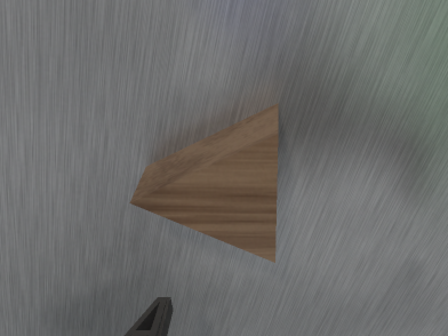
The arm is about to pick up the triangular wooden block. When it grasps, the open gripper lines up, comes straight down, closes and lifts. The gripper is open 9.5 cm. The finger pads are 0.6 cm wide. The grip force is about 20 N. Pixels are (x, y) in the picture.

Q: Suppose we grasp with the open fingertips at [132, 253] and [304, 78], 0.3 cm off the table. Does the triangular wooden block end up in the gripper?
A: Yes.
